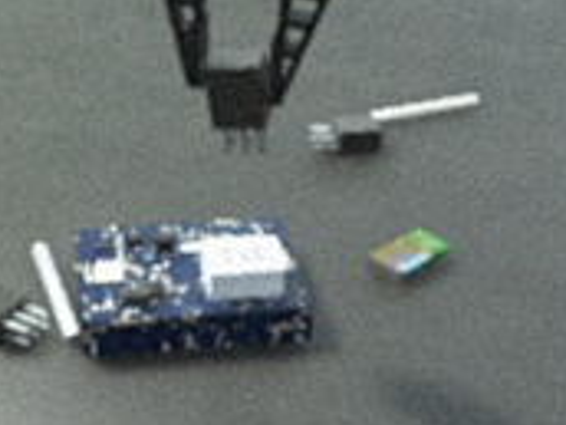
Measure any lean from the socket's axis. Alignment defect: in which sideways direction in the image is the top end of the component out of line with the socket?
Left
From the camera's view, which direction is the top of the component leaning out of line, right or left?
Left
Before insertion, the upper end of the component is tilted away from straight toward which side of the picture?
Left
